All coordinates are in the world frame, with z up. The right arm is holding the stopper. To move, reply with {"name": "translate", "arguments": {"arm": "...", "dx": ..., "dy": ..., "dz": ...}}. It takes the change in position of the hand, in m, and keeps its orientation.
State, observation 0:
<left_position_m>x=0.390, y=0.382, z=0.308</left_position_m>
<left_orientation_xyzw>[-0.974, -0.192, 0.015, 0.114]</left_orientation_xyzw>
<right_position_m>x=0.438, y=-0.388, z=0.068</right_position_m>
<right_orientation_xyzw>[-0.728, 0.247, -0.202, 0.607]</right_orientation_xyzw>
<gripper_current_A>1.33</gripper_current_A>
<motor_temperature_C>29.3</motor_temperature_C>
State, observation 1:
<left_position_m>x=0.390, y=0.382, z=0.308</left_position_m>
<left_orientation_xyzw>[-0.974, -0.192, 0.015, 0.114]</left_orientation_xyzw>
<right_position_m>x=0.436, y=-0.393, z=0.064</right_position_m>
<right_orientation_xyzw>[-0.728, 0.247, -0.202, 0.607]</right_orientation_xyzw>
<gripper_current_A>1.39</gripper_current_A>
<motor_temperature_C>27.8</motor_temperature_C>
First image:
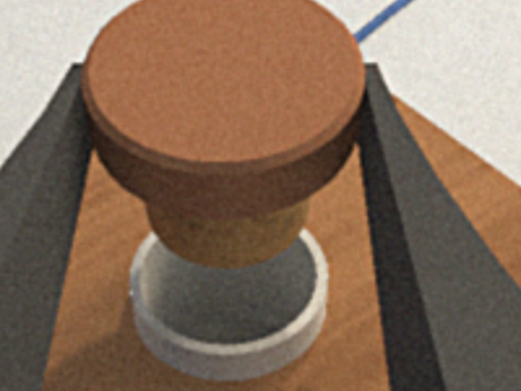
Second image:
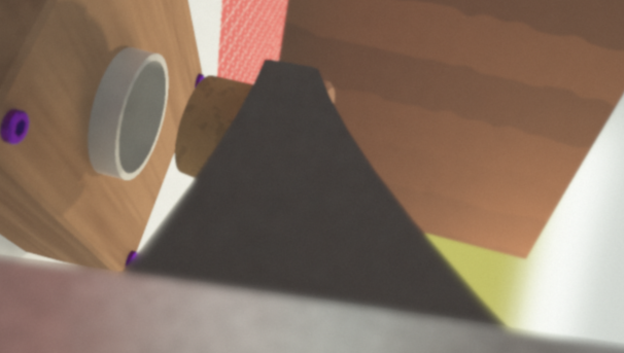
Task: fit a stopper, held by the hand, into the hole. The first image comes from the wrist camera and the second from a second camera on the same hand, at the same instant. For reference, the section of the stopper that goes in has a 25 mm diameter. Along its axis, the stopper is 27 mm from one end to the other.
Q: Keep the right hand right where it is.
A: {"name": "translate", "arguments": {"arm": "right", "dx": 0.000, "dy": 0.000, "dz": 0.000}}
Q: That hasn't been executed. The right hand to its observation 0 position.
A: {"name": "translate", "arguments": {"arm": "right", "dx": 0.002, "dy": 0.005, "dz": 0.004}}
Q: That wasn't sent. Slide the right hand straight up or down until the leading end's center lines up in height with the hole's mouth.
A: {"name": "translate", "arguments": {"arm": "right", "dx": 0.000, "dy": 0.000, "dz": -0.012}}
